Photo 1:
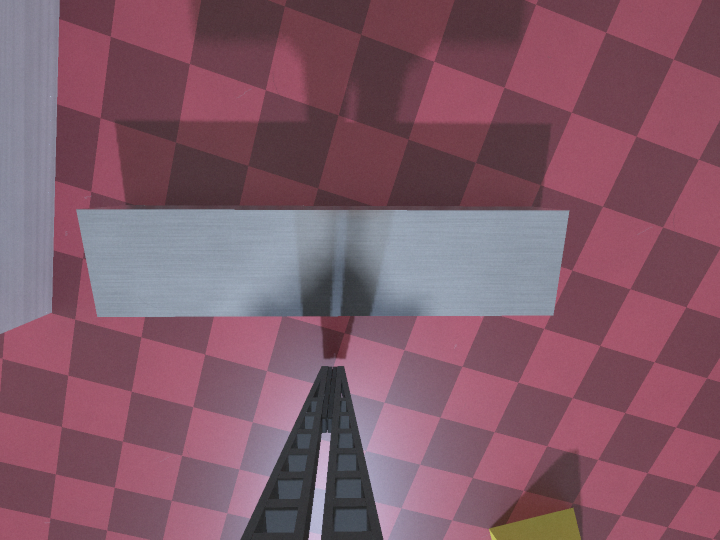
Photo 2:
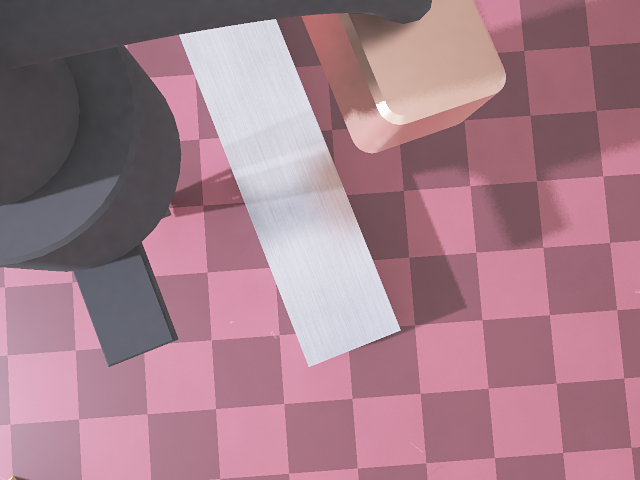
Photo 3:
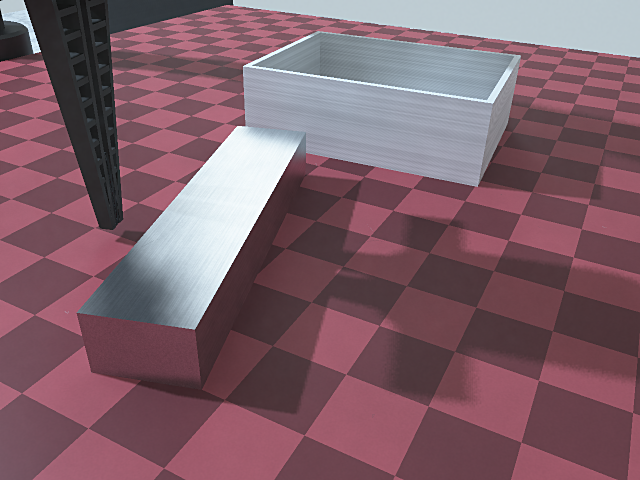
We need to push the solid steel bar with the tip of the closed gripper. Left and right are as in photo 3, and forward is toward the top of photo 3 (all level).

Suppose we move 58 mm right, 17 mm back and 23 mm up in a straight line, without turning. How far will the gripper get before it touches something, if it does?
About 37 mm
